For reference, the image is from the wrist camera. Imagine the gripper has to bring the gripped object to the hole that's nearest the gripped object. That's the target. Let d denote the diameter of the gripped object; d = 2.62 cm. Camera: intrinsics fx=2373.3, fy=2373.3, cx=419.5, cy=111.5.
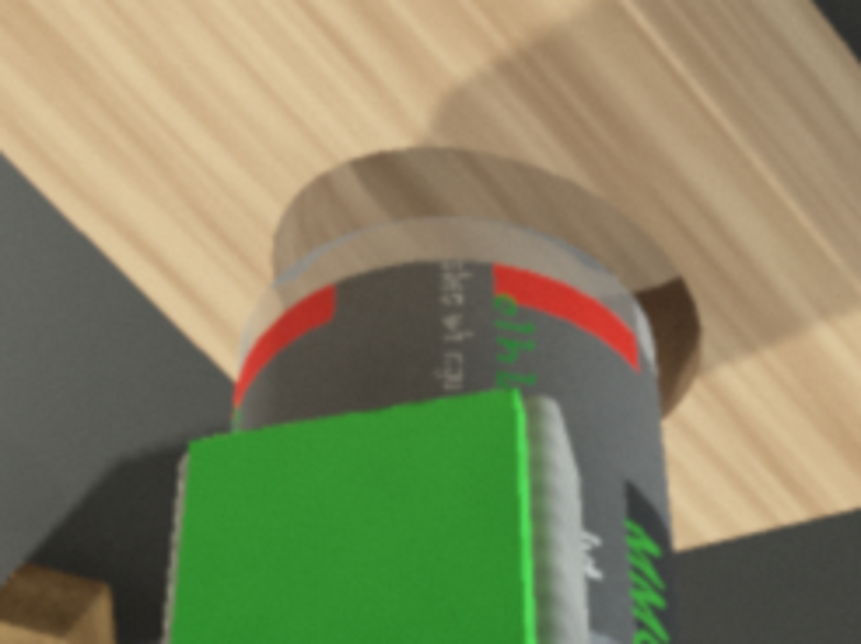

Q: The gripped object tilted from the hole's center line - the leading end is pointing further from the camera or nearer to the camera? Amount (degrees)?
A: further, 7°
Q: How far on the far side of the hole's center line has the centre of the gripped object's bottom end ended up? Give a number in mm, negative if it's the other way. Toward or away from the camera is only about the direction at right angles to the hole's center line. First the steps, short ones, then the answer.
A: Leading end at x=445, y=344, hole at x=482, y=309
Gap along the axis ≈ 3.2 mm
Pushed straight in, it lands at x=458, y=307
Its miss has a component of 6.7 px further from the camera
Scale that way ≈ 9.88 px/mm
Offset = 6.7 / 9.88 = 0.7 mm
=> 0.7
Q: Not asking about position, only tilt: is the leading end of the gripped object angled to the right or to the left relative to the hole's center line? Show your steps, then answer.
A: Leading end at x=445, y=344
10 mm back along its center line: x=447, y=464
If it were straight, that would be at x=403, y=465
The difference has a component of 41.2 px to the right
At about 16.47 px/mm, that's 41.2 / 16.47 = 2.5 mm
Its rear end leans asin(2.5 / 10) = 14° that way, so its leading end points to the left
=> left
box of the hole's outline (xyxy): [272, 147, 701, 453]
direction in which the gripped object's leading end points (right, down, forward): [0.00, -0.66, 0.76]
